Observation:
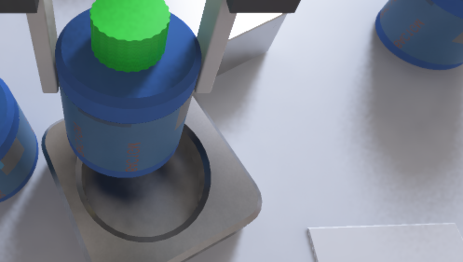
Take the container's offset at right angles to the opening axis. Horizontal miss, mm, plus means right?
-7 mm
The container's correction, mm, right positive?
7 mm
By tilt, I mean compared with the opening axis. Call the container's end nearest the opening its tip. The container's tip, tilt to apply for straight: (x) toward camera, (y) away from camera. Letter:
y
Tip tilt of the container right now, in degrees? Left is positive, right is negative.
+3°
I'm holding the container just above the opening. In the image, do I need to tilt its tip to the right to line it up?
Yes
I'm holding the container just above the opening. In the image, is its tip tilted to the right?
No
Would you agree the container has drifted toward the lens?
No
